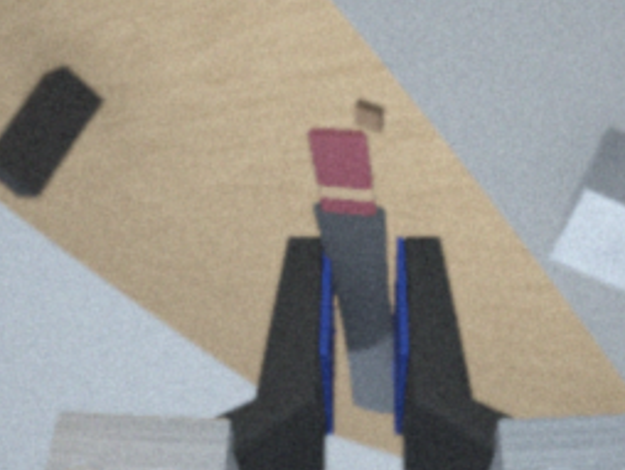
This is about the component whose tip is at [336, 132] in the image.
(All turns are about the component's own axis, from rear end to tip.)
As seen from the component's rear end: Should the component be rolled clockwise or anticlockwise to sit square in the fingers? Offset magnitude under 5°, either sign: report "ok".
clockwise
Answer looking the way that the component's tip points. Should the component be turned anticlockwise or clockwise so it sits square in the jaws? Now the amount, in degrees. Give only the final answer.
clockwise, 14°
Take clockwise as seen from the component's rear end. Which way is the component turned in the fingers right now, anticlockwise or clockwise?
anticlockwise
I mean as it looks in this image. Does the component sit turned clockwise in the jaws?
yes
